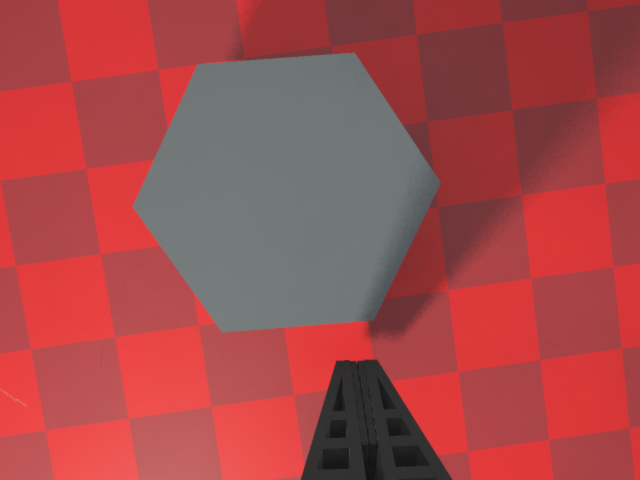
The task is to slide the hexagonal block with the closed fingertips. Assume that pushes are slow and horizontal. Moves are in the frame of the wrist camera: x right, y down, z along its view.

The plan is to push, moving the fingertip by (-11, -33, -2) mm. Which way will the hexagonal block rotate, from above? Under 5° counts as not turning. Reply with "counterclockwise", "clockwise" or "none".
none

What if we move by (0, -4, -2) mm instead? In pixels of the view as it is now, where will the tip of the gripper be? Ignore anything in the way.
(358, 372)
